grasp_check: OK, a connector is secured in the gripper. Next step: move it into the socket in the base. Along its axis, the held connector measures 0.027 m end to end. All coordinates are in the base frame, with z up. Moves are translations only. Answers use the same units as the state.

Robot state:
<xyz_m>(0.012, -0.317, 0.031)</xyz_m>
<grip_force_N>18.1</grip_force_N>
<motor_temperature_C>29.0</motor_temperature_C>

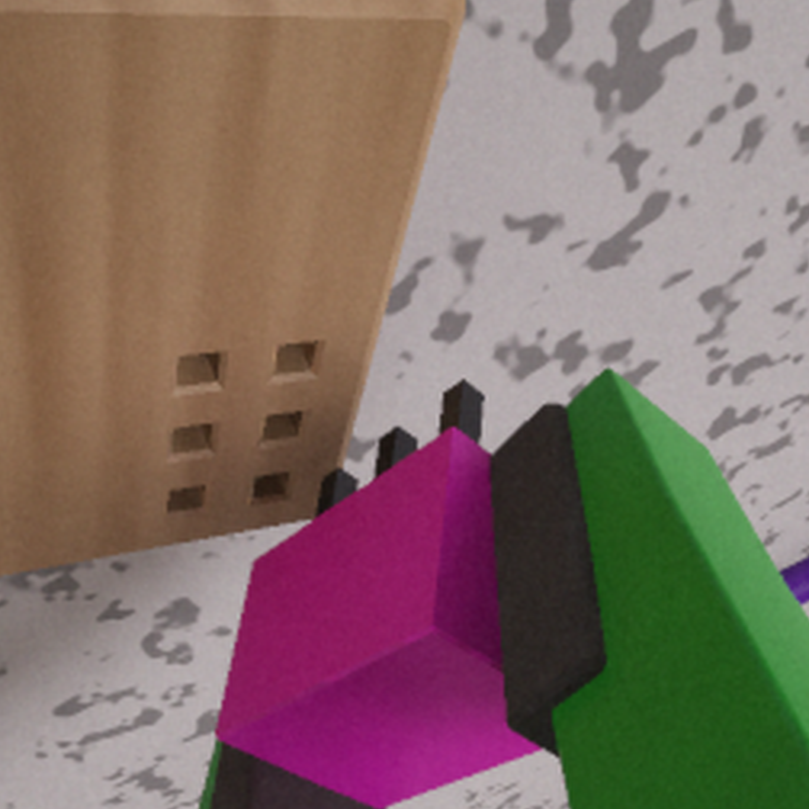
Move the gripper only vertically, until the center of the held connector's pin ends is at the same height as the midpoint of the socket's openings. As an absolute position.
(0.012, -0.317, 0.025)

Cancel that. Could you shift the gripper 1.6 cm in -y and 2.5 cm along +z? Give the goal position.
(0.012, -0.333, 0.056)
